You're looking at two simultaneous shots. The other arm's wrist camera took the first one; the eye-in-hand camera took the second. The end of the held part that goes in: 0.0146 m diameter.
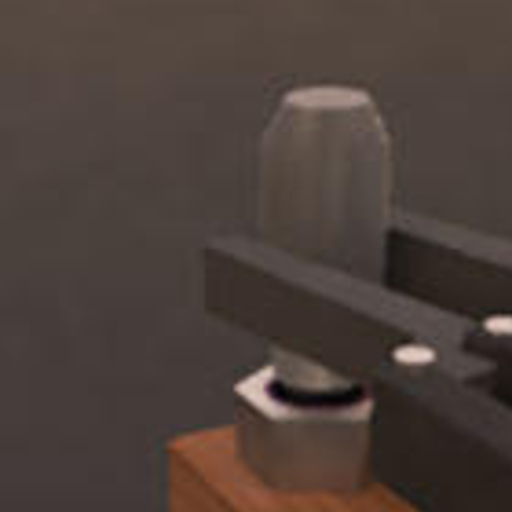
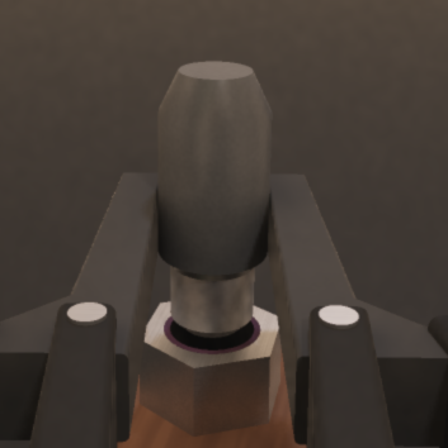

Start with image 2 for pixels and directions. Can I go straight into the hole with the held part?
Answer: Yes. It's lined up and straight, so guide it straight in.
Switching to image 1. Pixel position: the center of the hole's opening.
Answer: (318, 389)
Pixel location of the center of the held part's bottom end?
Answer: (318, 382)
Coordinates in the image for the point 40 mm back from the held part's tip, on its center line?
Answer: (325, 138)
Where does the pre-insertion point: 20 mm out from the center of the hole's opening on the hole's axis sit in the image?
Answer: (319, 270)
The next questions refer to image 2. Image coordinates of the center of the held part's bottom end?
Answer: (211, 322)
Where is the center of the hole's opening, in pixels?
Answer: (212, 328)
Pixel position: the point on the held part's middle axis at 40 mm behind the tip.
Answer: (215, 105)
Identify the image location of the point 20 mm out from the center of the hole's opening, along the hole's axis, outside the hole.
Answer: (212, 222)
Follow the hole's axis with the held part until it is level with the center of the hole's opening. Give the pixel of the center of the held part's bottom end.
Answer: (211, 328)
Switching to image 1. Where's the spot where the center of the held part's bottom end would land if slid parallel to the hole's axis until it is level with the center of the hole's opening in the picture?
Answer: (317, 389)
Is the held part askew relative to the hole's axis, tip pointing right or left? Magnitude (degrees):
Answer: Left, 1°
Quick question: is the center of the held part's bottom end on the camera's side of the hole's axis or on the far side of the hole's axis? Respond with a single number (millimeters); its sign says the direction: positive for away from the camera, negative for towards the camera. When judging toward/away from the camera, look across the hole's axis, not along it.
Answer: 0.0
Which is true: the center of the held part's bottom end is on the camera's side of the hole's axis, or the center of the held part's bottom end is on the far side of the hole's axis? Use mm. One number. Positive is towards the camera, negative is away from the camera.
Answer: 0.0
